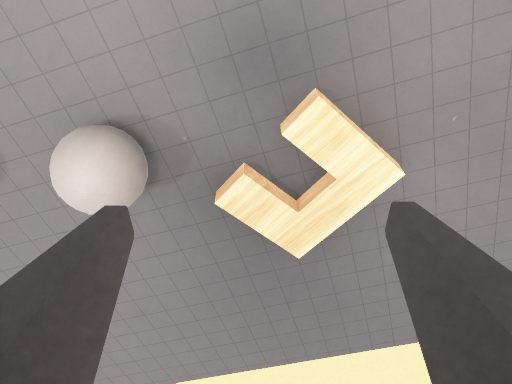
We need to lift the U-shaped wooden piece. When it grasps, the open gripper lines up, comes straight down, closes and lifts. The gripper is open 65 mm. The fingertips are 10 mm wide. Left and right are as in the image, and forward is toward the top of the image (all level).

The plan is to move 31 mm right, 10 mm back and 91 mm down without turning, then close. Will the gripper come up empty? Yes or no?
Yes

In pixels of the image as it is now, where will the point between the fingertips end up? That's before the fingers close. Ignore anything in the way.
[322, 116]

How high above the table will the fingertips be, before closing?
8 mm

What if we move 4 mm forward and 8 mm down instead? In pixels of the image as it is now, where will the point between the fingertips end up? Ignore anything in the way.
[258, 186]

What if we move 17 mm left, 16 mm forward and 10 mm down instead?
[191, 144]

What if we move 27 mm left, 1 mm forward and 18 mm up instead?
[131, 265]

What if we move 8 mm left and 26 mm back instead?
[230, 287]

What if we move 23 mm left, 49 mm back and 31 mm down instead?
[200, 266]

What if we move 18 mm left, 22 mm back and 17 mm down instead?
[203, 238]

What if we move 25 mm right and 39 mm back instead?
[337, 316]
